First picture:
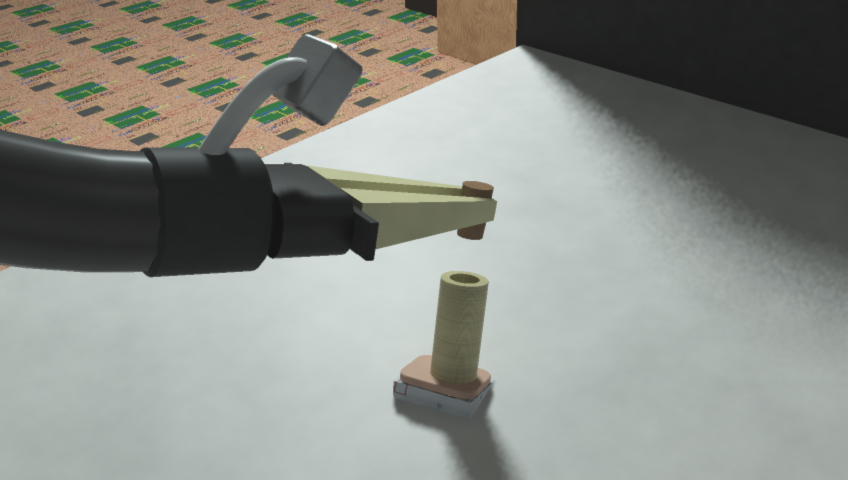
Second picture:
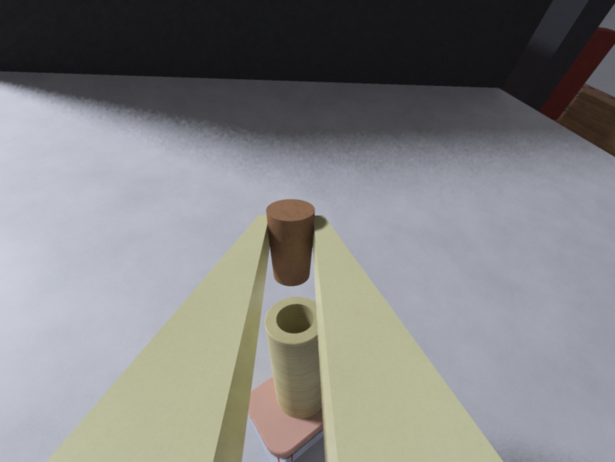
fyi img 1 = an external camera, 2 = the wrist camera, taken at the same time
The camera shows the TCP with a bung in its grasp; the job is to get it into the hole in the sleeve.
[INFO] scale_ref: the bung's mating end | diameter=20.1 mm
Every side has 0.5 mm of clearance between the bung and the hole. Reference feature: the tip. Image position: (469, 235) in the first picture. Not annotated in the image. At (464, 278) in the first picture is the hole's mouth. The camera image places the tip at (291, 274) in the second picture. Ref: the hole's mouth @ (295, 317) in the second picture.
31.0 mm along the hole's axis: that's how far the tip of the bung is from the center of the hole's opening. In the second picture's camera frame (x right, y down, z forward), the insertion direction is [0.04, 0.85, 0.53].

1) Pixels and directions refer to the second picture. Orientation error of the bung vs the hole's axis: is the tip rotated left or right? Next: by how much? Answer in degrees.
left, 3 degrees

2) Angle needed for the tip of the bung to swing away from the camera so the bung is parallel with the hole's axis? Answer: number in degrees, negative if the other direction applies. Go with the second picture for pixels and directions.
1

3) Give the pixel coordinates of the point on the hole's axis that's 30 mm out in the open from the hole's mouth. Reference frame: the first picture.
(469, 237)

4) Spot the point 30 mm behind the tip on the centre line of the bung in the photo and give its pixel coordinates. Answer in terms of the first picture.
(476, 193)

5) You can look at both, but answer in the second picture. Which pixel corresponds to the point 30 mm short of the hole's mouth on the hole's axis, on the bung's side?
(291, 275)

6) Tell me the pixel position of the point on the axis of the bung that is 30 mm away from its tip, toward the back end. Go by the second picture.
(290, 221)

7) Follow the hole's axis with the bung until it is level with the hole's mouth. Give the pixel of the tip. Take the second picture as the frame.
(295, 317)

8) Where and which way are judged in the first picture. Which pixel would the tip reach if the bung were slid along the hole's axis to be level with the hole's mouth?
(464, 278)
